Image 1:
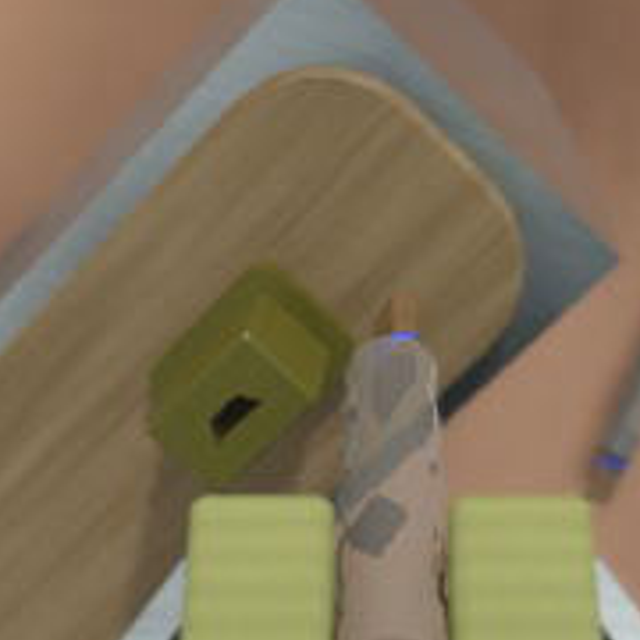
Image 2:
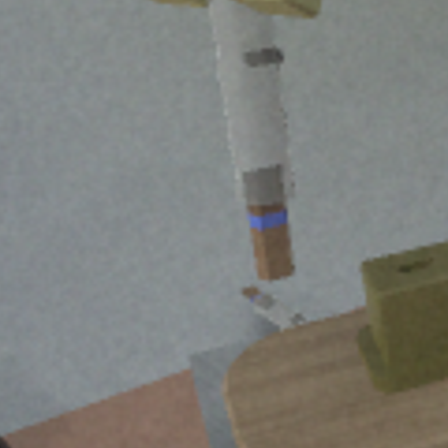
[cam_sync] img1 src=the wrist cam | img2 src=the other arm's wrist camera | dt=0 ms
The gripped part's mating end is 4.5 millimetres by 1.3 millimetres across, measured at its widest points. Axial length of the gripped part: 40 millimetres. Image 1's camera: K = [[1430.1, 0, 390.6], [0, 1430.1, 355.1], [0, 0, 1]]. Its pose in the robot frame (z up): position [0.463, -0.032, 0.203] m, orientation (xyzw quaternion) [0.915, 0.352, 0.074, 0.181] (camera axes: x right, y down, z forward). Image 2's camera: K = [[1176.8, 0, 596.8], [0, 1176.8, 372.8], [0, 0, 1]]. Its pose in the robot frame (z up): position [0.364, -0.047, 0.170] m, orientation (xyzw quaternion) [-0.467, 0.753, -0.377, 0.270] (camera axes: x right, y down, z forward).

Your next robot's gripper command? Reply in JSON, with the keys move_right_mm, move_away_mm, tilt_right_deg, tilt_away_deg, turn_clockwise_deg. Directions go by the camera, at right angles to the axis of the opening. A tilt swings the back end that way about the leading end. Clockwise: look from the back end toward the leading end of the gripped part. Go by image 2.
{"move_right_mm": 15.7, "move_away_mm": -0.3, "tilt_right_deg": -4, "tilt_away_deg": -9, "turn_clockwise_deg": 13}
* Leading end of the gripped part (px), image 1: [391, 309]
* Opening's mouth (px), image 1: [231, 417]
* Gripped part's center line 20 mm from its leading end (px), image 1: [391, 458]
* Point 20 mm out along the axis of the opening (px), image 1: [185, 533]
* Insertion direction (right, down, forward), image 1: [0.04, -0.34, 0.94]
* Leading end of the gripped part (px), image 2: [278, 276]
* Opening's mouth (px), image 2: [414, 265]
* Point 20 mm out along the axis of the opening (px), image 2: [392, 111]
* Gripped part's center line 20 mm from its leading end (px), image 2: [255, 107]
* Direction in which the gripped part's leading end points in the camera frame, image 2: [0.00, 0.88, 0.48]
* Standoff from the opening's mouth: 1.4 mm
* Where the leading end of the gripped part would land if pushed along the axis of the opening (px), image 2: [281, 286]
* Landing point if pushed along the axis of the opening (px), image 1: [391, 303]
